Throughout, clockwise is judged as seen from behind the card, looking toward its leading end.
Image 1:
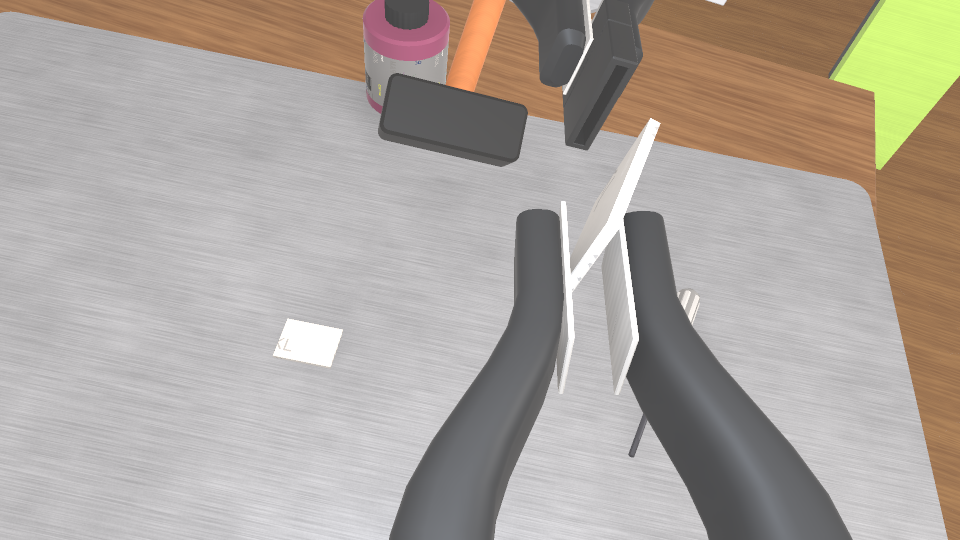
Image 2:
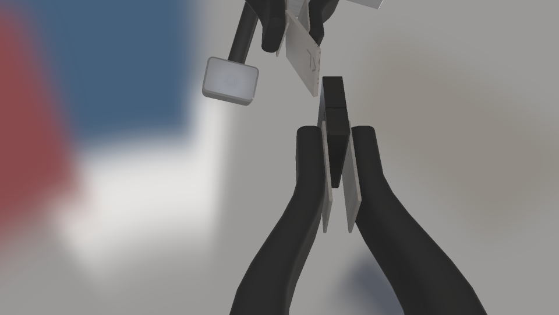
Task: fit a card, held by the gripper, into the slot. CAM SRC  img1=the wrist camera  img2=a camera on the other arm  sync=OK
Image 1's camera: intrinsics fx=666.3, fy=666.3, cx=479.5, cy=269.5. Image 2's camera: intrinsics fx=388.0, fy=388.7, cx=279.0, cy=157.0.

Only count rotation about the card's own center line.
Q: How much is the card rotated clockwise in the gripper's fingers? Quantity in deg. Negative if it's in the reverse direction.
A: 19

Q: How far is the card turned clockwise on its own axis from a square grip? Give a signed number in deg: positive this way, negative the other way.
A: 19
